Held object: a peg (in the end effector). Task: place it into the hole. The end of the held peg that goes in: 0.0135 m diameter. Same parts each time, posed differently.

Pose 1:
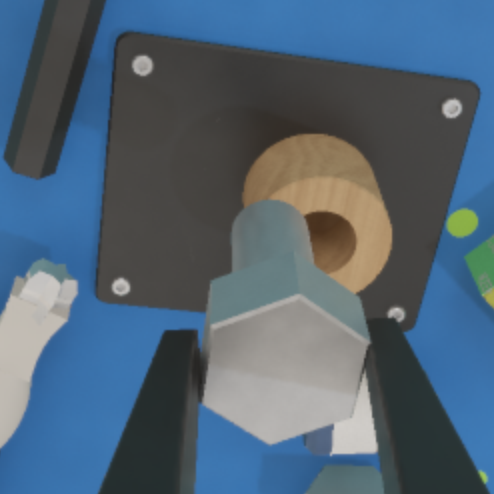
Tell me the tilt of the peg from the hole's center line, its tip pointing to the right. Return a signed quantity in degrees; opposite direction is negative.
0

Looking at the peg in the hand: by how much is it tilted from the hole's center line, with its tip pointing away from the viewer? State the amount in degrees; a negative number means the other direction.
+3
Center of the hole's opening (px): [320, 243]
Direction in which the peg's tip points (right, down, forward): [-0.08, -0.48, 0.87]
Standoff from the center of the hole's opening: 10.8 mm

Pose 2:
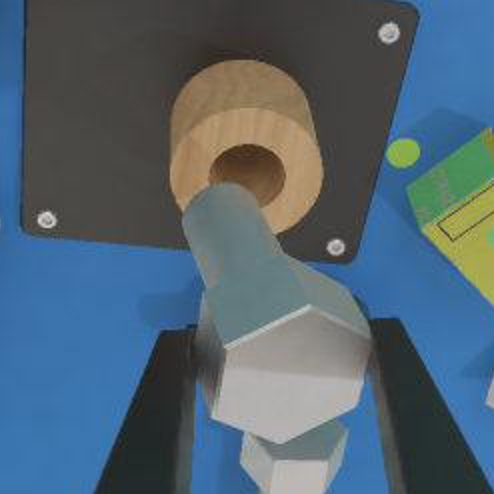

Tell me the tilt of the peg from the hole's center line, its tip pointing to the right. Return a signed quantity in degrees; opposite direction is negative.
-12

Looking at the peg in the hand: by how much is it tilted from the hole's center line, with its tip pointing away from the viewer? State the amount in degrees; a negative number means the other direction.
0
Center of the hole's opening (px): [247, 178]
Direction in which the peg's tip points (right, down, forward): [-0.30, -0.57, 0.77]
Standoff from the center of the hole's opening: 11.9 mm

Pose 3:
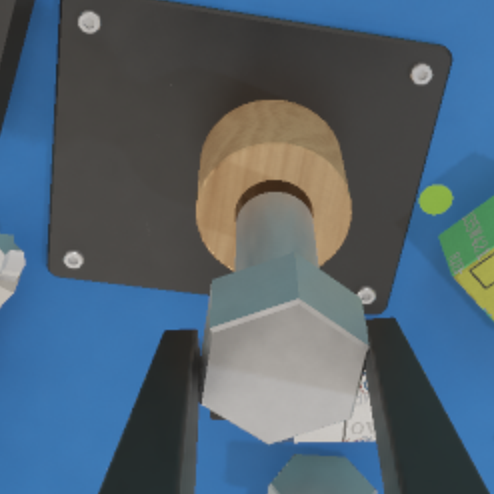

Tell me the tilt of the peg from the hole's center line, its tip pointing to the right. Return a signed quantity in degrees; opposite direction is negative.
0

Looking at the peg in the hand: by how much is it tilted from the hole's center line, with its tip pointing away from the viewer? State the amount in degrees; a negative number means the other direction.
0
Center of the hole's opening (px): [274, 215]
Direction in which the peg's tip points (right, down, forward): [-0.05, -0.52, 0.85]
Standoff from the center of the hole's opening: 4.2 mm

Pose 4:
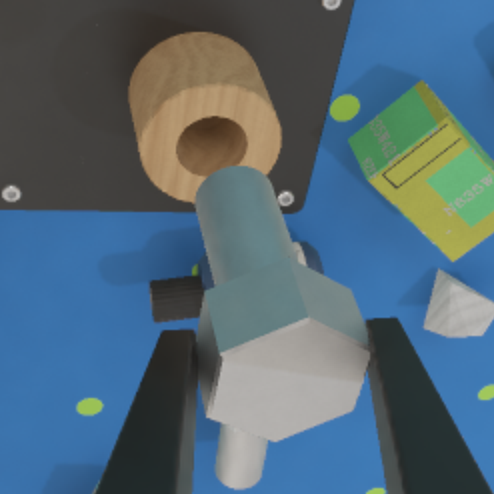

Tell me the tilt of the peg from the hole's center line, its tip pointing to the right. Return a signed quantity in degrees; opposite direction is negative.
0

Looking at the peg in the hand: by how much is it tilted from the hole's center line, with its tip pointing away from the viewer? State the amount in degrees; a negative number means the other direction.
0
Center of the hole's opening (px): [212, 147]
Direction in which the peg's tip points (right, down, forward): [-0.23, -0.66, 0.72]
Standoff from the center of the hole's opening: 25.9 mm

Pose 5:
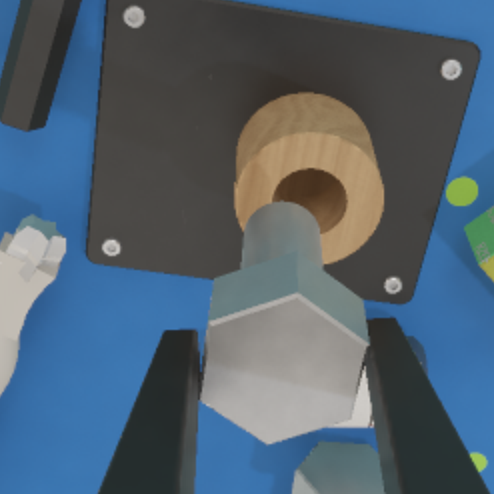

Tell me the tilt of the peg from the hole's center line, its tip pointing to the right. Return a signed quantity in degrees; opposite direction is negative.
+1

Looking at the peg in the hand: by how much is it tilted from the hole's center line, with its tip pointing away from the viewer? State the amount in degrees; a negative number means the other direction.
+3
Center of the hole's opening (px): [309, 202]
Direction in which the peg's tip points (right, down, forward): [-0.02, -0.47, 0.88]
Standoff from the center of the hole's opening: 11.3 mm

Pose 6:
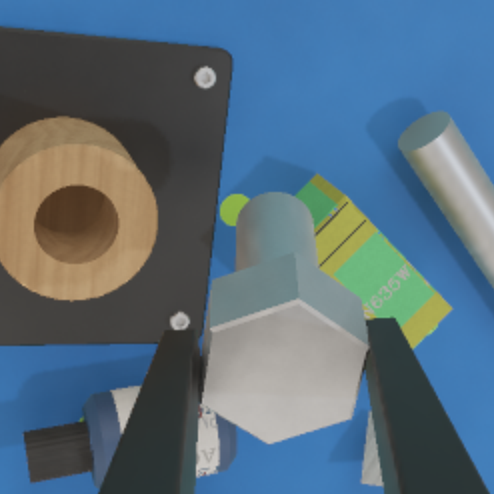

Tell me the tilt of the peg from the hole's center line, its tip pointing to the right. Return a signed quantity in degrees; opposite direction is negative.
+16

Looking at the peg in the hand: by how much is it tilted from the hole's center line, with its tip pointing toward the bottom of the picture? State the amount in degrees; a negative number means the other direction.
-9
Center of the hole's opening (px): [76, 225]
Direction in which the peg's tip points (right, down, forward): [-0.05, -0.52, 0.85]
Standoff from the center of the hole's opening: 5.5 mm

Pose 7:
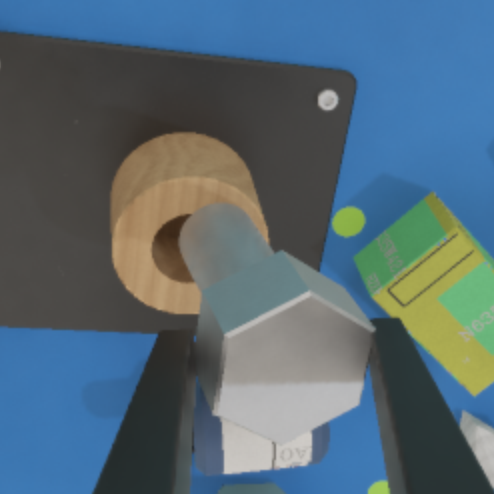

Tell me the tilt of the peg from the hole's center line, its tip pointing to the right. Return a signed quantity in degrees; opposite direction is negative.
-9

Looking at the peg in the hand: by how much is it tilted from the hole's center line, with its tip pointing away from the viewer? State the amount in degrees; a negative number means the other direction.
0
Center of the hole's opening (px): [191, 249]
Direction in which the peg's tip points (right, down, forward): [-0.33, -0.46, 0.83]
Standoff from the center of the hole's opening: 2.6 mm

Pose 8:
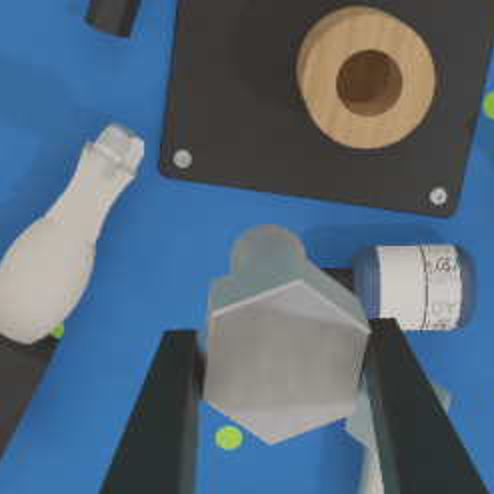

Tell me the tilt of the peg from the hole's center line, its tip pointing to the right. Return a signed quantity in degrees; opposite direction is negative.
-1

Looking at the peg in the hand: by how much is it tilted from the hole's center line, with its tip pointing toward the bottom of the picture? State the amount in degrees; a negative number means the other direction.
0
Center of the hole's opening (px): [369, 83]
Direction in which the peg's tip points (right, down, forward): [-0.09, -0.35, 0.93]

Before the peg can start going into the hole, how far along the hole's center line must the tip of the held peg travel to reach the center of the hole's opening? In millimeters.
Hard to tell when looking along the axis: roughly 29 to 51 mm. A look from the side would help.
